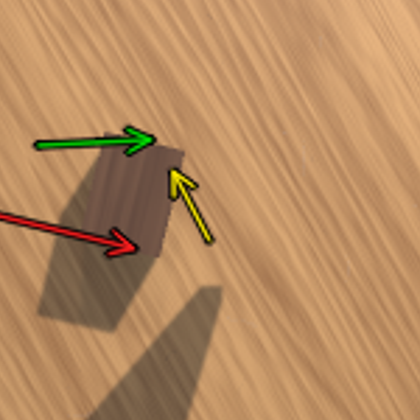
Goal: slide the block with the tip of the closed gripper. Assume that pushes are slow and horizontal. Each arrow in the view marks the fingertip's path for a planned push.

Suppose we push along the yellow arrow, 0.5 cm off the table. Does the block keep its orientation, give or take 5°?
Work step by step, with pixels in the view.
The push goes from (209, 240) to (173, 171).
In the view, it goes mostly up.
The center of mass is at (132, 196).
The push's line passes right of the center of mass.
Pushing up, right of the center of mass, turns it counterclockwise.
Answer: No
